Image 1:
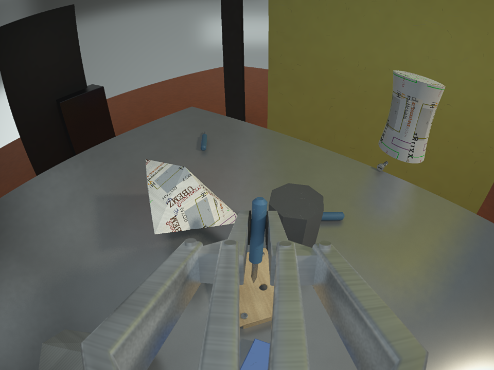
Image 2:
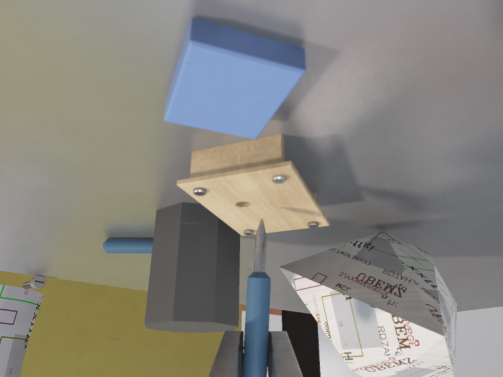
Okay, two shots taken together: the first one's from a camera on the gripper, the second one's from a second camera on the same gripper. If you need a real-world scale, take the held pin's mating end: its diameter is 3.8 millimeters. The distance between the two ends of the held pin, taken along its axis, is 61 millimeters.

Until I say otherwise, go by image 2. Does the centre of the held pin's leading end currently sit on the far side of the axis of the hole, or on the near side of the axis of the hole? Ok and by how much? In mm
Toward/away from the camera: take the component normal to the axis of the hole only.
0.0 mm
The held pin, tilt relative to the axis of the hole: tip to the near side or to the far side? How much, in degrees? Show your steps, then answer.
If it were straight, the held pin would be seen about 69° from end-on
It's seen about 83° from end-on
Its tail end leans 83 - 69 = 14° to the far side, so its tip points to the near side
Answer: 14° to the near side
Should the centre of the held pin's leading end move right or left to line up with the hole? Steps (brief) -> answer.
Tip at (261, 218), hole at (243, 204)
Gap along the axis ≈ 5.0 mm
Pushed straight in, it lands at (261, 205)
Its miss has a component of 18.2 px right
Scale that way ≈ 2.84 px/mm
Offset = 18.2 / 2.84 = 6.4 mm
Answer: Left
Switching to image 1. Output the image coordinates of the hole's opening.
(263, 286)
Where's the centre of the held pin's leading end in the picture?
(253, 282)
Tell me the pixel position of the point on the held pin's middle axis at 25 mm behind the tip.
(255, 253)
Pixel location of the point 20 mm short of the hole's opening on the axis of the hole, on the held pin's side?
(264, 270)
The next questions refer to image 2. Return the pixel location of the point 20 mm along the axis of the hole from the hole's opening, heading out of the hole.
(242, 260)
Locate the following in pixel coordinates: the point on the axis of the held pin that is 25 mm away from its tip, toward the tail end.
(258, 292)
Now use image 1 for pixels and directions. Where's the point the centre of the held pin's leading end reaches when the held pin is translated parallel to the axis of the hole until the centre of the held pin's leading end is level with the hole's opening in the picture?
(253, 286)
